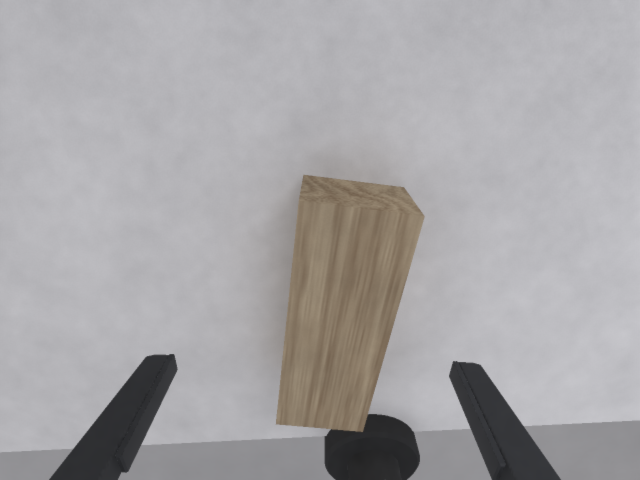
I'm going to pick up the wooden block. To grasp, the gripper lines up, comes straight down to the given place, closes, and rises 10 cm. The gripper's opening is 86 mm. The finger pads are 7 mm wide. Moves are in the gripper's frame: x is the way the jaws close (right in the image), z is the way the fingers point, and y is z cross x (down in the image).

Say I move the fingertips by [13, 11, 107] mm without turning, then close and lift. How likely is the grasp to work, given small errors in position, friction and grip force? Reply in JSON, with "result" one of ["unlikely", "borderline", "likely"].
{"result": "likely"}

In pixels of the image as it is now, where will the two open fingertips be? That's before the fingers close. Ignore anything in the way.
[268, 239] and [407, 243]

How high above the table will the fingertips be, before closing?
22 mm

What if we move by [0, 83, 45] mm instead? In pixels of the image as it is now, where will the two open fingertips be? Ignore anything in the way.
[233, 408] and [391, 412]

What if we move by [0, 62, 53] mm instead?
[233, 368] and [393, 372]

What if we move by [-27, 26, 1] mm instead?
[111, 411] and [357, 416]

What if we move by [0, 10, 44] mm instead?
[219, 301] and [411, 306]
